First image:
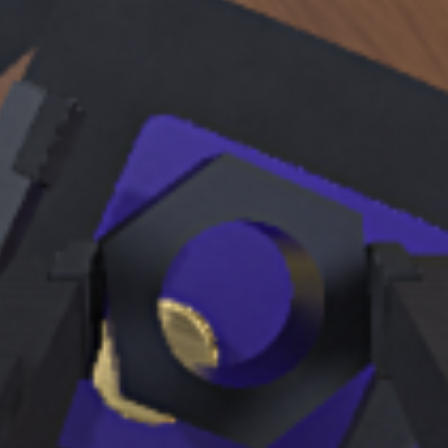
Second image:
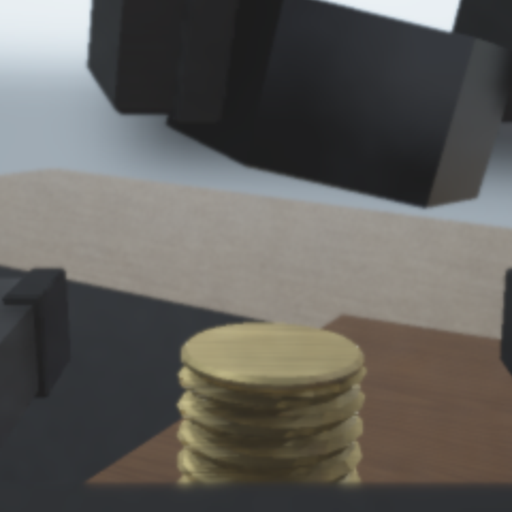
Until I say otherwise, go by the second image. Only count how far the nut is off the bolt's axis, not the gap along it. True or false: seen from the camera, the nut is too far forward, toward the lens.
False

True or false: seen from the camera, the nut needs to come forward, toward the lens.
True

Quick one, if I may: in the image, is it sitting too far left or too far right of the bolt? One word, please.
right

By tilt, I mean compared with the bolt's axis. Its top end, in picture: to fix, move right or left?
left

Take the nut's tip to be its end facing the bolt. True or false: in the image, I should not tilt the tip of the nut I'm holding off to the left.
True

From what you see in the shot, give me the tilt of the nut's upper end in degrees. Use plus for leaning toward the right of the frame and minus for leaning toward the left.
12°
